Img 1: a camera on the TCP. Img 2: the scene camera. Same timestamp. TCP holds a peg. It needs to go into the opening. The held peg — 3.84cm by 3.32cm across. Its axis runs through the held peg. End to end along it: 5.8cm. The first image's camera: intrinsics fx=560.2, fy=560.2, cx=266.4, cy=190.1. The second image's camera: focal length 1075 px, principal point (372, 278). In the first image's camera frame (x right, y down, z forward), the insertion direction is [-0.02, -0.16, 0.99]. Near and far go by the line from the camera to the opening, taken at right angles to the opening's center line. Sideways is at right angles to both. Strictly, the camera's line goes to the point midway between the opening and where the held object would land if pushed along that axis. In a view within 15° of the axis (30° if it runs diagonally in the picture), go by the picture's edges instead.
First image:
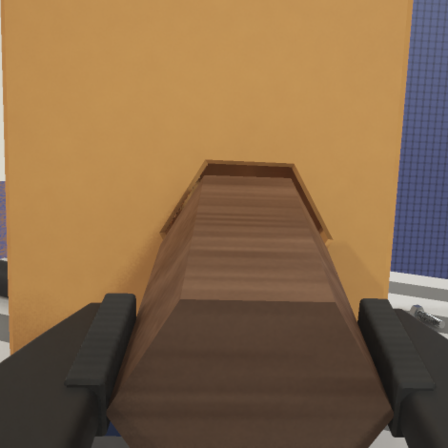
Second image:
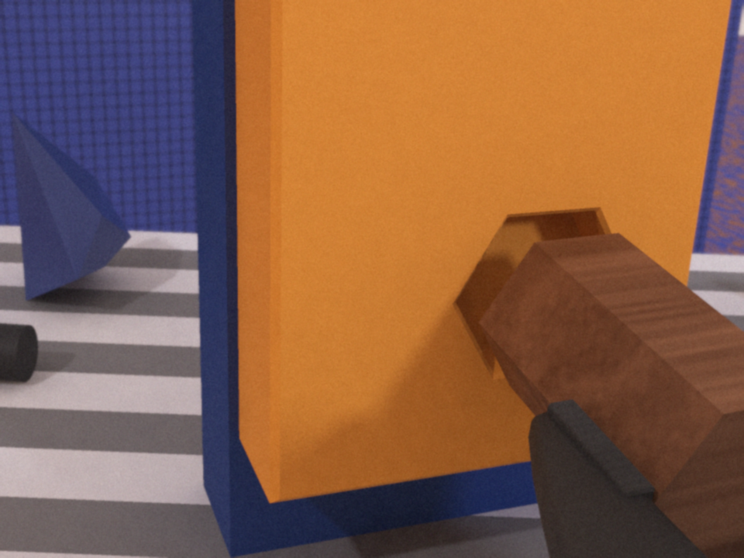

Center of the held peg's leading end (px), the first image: (244, 246)
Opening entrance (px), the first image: (246, 236)
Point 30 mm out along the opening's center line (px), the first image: (243, 274)
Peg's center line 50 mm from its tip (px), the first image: (250, 379)
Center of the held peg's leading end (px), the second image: (563, 310)
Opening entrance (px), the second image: (545, 294)
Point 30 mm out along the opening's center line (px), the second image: (623, 354)
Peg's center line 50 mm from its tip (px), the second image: (717, 460)
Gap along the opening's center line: 7.9 mm
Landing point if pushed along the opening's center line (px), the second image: (544, 296)
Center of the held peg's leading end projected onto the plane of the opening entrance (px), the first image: (245, 237)
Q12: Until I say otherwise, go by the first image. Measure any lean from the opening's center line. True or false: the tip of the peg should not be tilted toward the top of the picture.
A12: True
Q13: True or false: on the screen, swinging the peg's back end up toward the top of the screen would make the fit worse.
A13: False
